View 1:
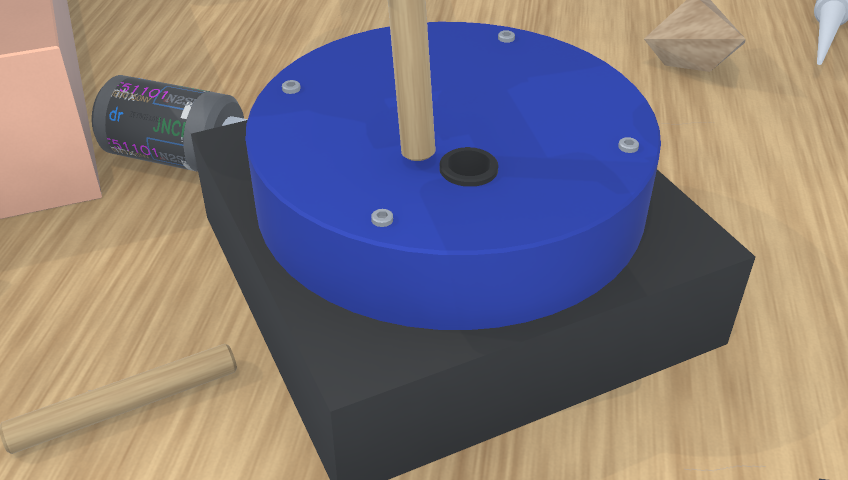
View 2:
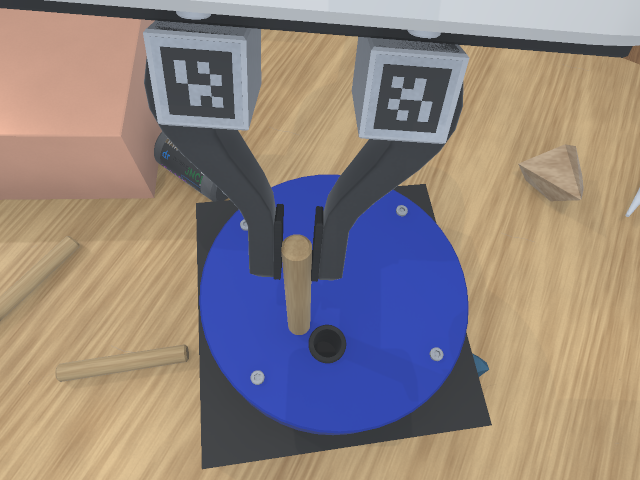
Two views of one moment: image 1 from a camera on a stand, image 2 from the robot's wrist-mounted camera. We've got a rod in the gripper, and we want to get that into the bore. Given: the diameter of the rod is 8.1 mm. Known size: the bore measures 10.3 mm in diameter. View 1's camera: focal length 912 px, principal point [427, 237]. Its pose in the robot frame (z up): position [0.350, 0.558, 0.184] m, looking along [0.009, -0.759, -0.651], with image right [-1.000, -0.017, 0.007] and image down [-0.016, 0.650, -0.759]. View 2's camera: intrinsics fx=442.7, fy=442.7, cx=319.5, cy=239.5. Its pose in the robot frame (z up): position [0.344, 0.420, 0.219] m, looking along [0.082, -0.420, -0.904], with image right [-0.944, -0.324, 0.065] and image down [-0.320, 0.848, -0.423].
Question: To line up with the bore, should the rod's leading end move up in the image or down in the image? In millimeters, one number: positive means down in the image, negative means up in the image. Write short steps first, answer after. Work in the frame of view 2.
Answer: Bottom at [299, 325], bore at [327, 343]
Gap along the axis ≈ 0.6 mm
Pushed straight in, it lands at [299, 325]
Its miss has a component of 16.9 px up in the image
Scale that way ≈ 2.71 px/mm
Offset = 16.9 / 2.71 = 6.2 mm
Final answer: 6.2
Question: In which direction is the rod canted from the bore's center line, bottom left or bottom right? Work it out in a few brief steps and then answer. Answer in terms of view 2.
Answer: Bottom at [299, 325]
50 mm back along its center line: [297, 259]
If it were straight, that would be at [303, 278]
The difference has a component of 6.7 px left
At about 3.72 px/mm, that's 6.7 / 3.72 = 1.8 mm
Its top leans asin(1.8 / 50) = 2° that way, so its bottom points right
Final answer: right
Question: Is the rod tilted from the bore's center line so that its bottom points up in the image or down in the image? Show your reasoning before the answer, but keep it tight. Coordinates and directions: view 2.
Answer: Bottom at [299, 325]
50 mm back along its center line: [297, 259]
If it were straight, that would be at [303, 278]
The difference has a component of 19.3 px up in the image
At about 3.47 px/mm, that's 19.3 / 3.47 = 5.6 mm
Its top leans asin(5.6 / 50) = 6° that way, so its bottom points down in the image
Final answer: down
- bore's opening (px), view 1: [469, 163]
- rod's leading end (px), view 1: [418, 154]
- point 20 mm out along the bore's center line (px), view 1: [472, 89]
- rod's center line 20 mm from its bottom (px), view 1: [412, 77]
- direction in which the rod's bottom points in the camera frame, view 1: [0.06, 0.82, 0.57]
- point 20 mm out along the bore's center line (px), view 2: [332, 329]
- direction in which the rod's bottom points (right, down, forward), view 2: [-0.03, 0.52, 0.85]
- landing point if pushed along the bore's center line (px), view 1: [418, 156]
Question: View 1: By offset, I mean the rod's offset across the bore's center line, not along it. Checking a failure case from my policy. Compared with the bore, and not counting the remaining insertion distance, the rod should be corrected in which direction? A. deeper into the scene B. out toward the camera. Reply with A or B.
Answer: B
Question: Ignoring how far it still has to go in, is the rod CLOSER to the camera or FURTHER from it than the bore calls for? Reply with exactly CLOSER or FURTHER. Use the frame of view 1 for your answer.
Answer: FURTHER
